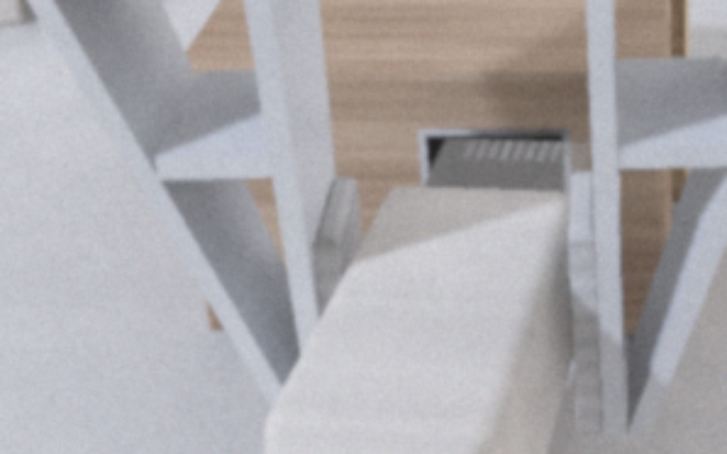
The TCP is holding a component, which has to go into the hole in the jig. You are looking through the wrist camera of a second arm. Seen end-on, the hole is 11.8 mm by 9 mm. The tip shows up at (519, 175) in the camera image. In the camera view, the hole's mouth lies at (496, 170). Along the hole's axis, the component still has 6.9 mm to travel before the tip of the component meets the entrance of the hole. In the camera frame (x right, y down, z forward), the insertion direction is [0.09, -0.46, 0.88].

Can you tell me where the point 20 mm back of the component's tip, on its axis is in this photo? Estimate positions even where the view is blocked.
(471, 296)

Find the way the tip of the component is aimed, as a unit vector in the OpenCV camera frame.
[0.16, -0.44, 0.88]

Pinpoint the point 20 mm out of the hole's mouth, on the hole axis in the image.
(467, 289)

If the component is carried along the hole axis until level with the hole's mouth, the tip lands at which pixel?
(527, 139)

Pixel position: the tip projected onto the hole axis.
(487, 208)

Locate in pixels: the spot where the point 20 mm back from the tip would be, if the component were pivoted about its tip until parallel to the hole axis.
(492, 302)

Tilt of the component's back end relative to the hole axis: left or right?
left

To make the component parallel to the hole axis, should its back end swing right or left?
right

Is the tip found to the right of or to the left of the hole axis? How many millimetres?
2 mm right

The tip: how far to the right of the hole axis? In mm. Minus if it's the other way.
2

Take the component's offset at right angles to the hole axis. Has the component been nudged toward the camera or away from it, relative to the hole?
Toward it

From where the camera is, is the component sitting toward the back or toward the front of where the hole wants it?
front
